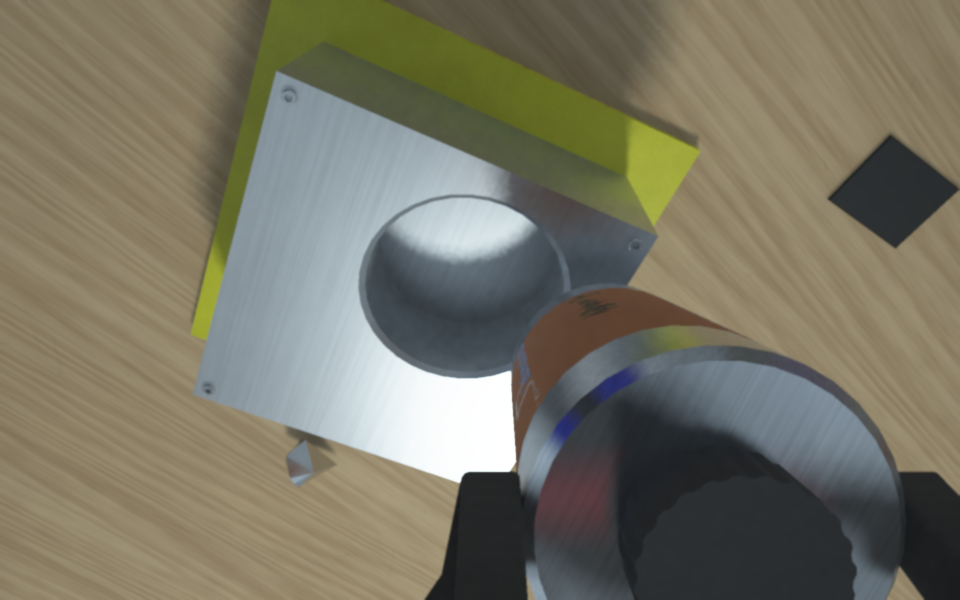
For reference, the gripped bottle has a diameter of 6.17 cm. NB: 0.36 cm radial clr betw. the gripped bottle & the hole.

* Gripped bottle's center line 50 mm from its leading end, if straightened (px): [633, 495]
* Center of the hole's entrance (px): [464, 294]
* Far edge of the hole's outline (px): [476, 374]
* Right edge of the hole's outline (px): [564, 285]
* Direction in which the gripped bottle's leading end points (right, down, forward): [0.03, -0.12, 0.99]
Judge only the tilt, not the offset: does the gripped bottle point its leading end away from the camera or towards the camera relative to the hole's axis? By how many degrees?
Away, 23°
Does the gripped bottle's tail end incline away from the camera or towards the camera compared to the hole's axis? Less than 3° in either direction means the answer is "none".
Towards
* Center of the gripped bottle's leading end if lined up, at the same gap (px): [461, 329]
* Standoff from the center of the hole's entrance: 22.4 mm
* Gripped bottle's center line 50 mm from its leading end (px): [638, 425]
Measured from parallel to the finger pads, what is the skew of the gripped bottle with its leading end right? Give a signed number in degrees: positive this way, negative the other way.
1
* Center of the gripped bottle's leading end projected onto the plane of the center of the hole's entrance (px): [595, 338]
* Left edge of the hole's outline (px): [366, 303]
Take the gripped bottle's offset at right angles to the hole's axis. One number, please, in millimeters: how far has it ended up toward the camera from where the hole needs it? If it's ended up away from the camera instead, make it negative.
-22.8 mm
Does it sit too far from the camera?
Yes.
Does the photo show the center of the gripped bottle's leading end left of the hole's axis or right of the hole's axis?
Right
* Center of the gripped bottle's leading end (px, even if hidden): [604, 376]
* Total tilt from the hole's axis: 23°
